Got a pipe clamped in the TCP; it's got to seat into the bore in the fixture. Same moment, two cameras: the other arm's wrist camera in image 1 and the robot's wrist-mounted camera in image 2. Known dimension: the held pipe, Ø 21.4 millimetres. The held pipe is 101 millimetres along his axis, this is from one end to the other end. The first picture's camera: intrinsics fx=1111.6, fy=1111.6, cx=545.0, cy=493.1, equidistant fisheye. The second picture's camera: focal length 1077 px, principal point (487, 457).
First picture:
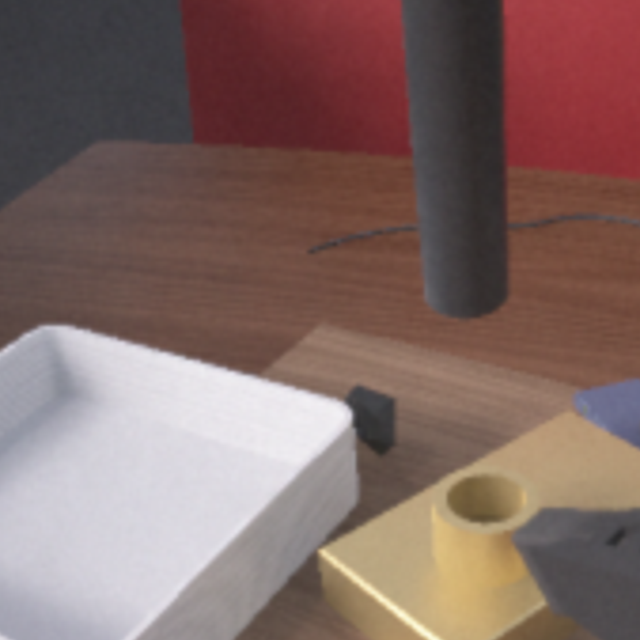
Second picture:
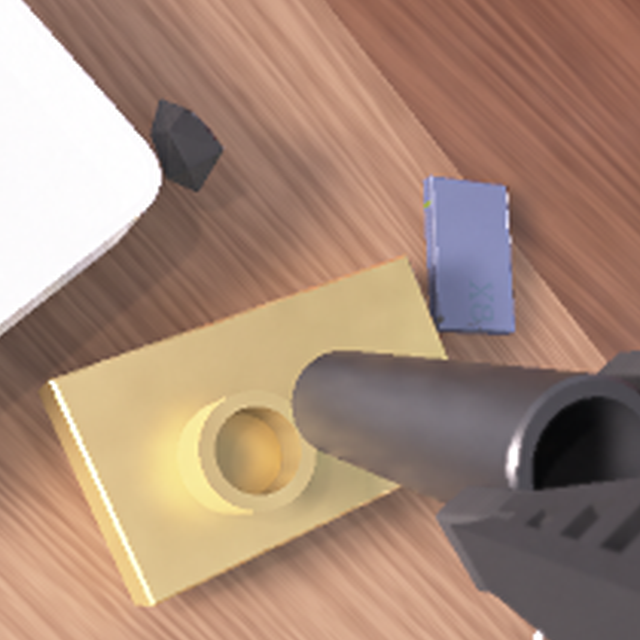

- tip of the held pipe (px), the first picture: (467, 291)
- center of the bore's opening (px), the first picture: (486, 498)
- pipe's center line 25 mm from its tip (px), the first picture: (462, 211)
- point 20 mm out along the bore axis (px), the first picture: (486, 440)
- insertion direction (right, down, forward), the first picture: [-0.03, 0.79, 0.61]
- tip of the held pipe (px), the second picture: (344, 403)
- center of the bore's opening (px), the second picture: (258, 450)
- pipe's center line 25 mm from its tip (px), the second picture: (384, 413)
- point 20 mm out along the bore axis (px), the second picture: (286, 443)
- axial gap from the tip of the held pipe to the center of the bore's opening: 64.3 mm
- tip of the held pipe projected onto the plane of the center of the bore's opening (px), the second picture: (244, 435)
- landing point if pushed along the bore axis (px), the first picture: (469, 493)
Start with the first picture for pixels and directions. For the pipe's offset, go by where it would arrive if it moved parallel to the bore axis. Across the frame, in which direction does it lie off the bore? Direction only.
left
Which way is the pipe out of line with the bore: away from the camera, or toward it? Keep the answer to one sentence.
It is out of line away from the camera.
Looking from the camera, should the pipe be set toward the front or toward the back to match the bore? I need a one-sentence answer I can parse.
It should be set toward the front.
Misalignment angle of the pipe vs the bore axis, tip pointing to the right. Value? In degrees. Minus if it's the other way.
+2
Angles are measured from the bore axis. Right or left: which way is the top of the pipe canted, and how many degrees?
Left, 2 degrees
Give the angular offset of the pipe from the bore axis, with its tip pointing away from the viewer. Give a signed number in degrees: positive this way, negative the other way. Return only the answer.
+13
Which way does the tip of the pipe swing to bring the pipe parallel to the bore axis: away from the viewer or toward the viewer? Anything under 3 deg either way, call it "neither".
toward
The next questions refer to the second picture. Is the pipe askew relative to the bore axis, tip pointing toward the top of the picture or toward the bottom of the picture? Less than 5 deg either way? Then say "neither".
up
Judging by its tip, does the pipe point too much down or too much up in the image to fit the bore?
up
